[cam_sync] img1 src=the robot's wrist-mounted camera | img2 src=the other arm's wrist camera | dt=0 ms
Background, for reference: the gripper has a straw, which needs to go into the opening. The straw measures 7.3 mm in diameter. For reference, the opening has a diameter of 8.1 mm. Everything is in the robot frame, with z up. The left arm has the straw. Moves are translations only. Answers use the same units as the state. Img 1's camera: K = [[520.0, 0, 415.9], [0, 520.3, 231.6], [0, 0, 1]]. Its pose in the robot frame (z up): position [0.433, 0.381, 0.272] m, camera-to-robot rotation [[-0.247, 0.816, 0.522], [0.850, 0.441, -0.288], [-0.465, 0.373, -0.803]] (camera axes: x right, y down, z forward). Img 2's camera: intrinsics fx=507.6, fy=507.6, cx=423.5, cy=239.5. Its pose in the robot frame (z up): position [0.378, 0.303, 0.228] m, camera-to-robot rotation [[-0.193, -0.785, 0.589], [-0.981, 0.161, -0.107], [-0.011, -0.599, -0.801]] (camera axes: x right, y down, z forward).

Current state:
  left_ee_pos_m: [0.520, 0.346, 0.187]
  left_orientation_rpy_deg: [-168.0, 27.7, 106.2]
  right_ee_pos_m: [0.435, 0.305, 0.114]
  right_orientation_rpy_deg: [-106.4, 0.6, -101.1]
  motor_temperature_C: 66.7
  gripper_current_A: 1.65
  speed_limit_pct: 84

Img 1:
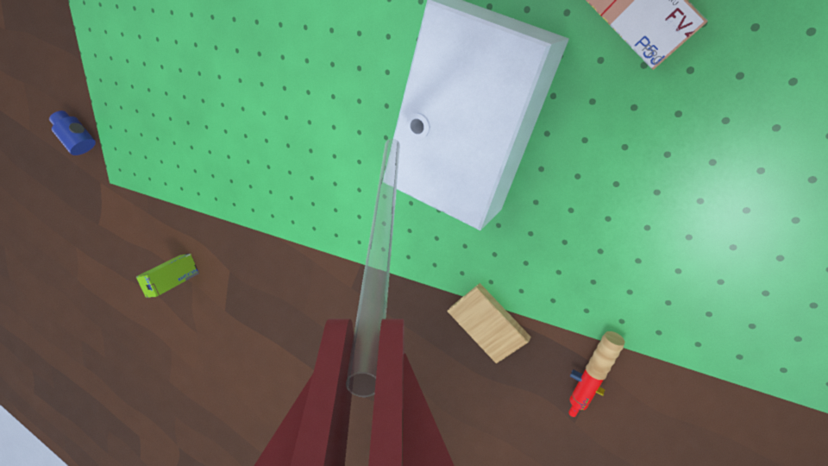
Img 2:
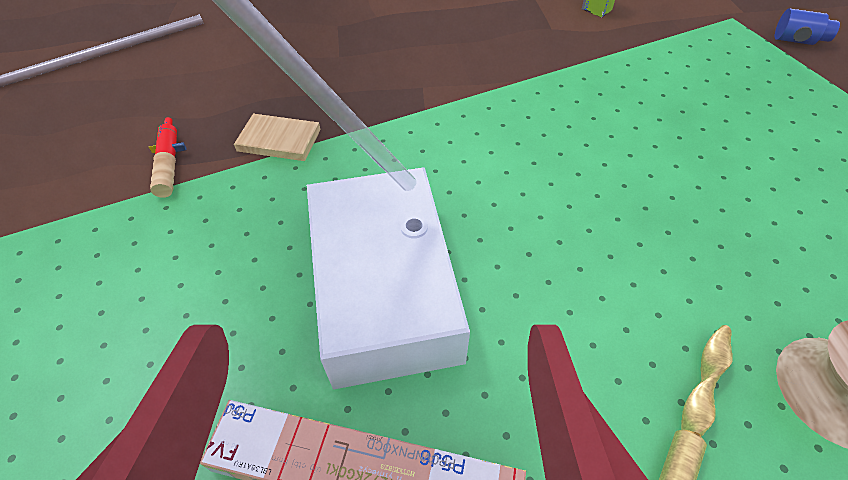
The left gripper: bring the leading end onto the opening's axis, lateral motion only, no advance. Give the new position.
[0.516, 0.345, 0.187]
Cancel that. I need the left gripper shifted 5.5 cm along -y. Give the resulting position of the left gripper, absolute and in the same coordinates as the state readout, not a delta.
[0.520, 0.291, 0.187]
